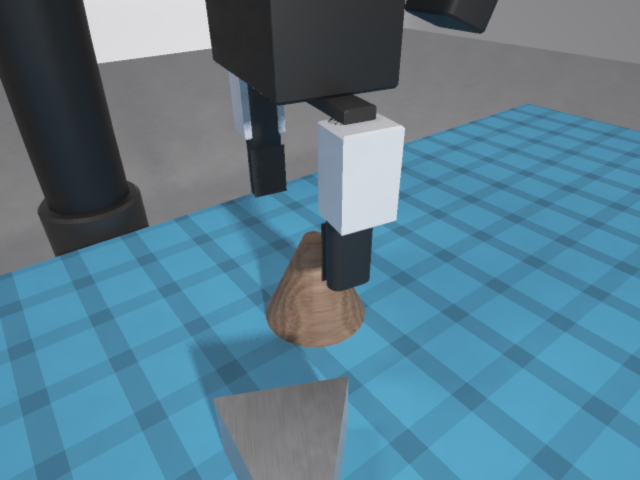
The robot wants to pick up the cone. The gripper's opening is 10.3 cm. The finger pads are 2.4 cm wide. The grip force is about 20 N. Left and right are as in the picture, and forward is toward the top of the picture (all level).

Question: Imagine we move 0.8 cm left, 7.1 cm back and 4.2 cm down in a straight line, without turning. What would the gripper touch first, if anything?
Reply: The triangular solid steel block
